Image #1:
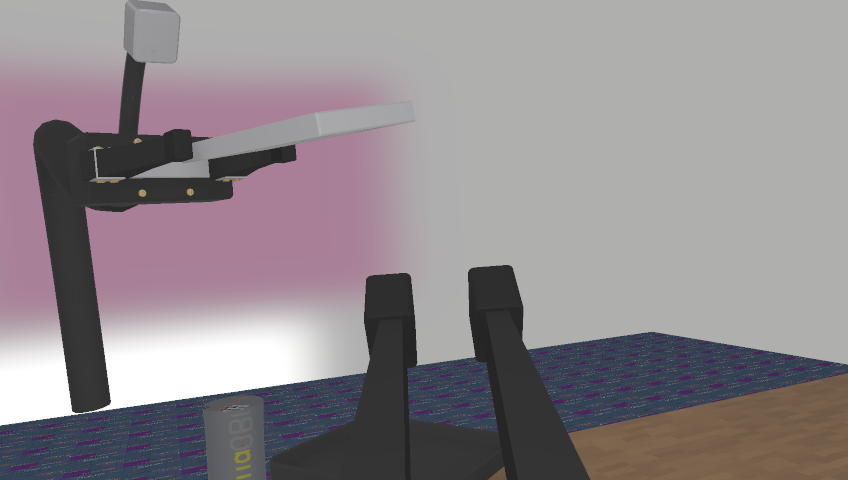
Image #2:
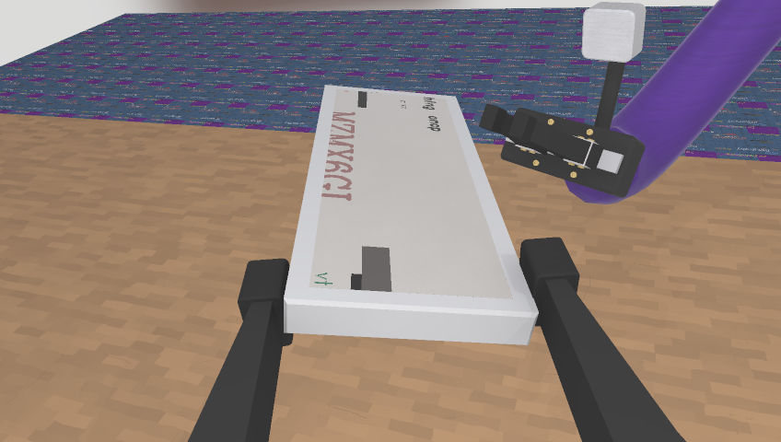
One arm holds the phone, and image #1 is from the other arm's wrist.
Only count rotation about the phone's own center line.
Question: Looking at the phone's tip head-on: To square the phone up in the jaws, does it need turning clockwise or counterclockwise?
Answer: Clockwise
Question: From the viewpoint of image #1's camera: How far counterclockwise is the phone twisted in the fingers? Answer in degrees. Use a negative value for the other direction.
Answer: 10
